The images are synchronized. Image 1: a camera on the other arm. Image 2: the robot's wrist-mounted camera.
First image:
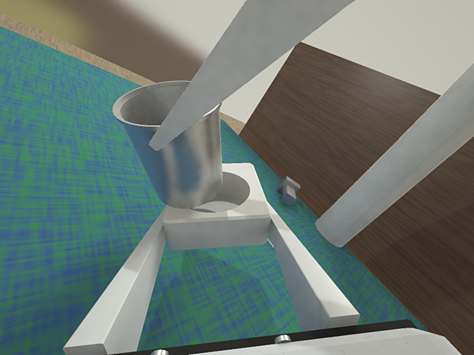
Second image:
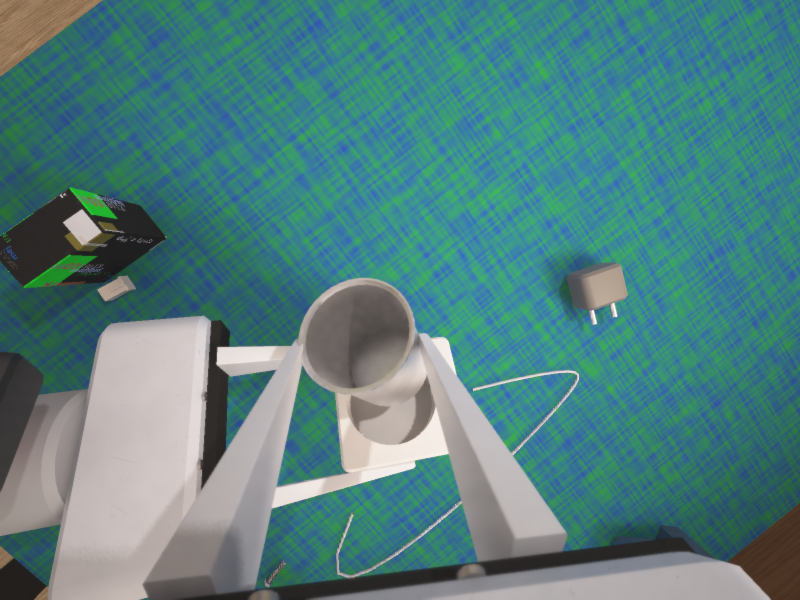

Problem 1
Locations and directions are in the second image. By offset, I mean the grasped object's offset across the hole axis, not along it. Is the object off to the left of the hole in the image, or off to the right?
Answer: It's off to the left.

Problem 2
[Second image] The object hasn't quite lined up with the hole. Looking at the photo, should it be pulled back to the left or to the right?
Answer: It should be pulled back to the right.

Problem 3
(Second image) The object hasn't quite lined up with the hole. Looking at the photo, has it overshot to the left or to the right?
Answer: It has overshot to the left.

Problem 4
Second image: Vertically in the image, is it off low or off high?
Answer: High

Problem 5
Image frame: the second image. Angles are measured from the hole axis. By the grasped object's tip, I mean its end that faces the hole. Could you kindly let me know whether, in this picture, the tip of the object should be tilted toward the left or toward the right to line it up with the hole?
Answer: The tip should be tilted toward the left.

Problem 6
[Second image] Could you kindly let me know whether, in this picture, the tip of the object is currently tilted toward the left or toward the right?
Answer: The tip is tilted toward the right.
